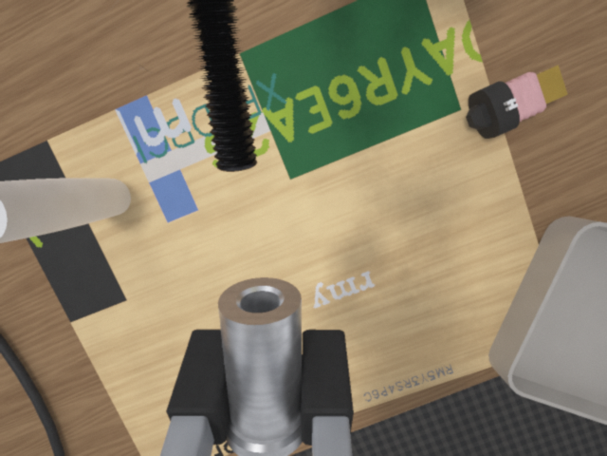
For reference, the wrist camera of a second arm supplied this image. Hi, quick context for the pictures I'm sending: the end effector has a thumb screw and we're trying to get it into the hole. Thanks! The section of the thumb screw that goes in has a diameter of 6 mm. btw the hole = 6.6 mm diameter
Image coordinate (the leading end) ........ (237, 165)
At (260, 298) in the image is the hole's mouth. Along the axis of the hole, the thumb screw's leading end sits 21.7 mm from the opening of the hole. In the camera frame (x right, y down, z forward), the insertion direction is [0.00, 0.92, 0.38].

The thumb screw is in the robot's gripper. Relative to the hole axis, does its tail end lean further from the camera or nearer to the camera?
nearer
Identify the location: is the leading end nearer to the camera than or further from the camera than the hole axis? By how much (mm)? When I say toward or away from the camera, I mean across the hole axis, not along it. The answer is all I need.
1.4 mm further
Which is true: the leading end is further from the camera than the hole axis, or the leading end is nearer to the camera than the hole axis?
further
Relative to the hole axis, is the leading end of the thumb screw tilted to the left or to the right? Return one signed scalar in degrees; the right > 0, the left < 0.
5
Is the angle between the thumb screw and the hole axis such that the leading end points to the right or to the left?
right
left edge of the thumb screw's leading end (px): (216, 168)
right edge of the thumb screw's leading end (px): (257, 163)
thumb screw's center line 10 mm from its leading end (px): (225, 91)
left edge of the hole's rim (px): (239, 300)
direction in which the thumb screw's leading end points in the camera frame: [0.07, 0.89, 0.45]
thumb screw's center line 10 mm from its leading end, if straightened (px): (231, 90)
